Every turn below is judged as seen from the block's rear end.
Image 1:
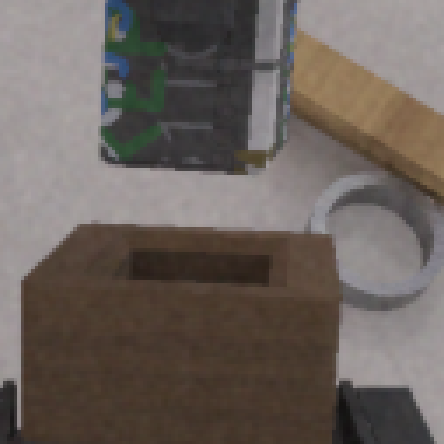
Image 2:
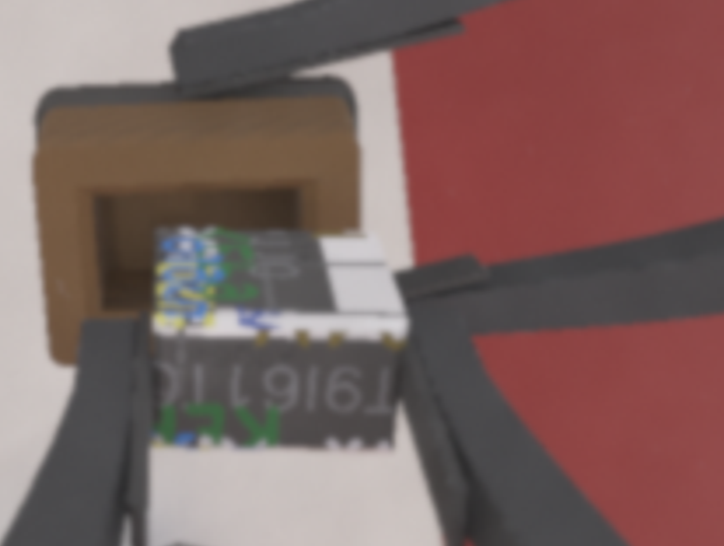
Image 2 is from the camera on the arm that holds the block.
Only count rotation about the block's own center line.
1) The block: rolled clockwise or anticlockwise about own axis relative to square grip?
clockwise
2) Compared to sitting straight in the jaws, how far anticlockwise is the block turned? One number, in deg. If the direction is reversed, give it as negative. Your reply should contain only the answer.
-3
